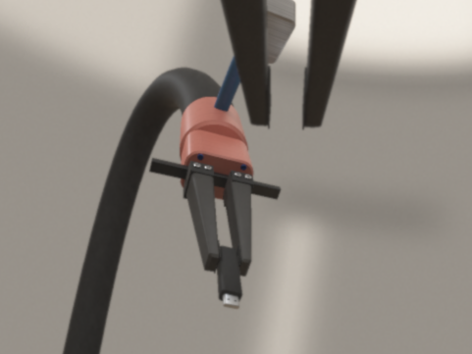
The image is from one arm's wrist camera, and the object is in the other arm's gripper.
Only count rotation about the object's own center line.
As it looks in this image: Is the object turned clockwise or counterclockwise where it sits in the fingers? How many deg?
Clockwise, 4.2°
